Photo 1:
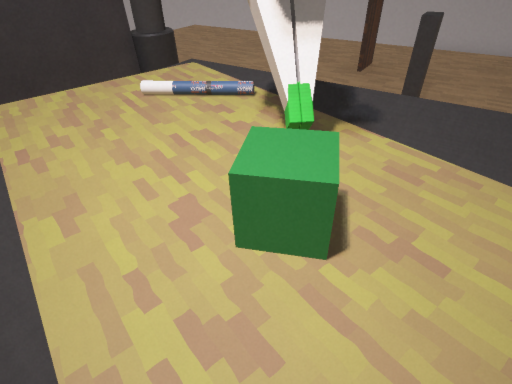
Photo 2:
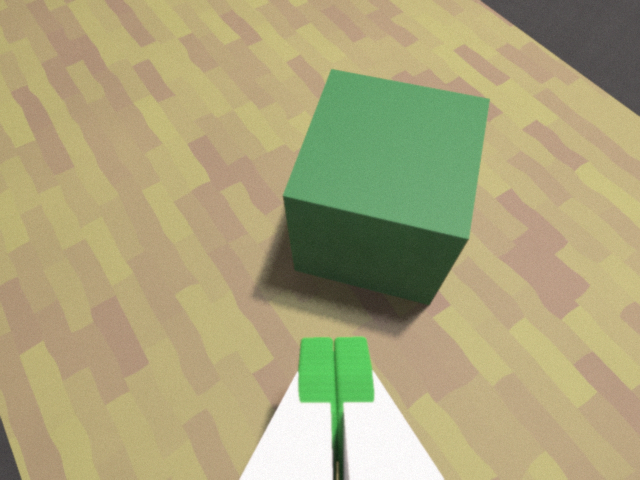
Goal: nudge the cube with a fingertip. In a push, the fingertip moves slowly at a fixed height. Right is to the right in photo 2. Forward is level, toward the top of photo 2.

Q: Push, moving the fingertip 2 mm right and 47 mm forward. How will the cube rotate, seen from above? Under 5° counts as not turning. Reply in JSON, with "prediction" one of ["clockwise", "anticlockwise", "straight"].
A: {"prediction": "clockwise"}

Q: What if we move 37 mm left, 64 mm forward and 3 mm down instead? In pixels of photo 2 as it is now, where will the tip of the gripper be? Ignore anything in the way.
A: (223, 182)

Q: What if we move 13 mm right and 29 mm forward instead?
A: (375, 273)

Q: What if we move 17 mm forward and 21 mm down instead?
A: (332, 330)

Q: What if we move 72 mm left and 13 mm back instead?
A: (57, 421)
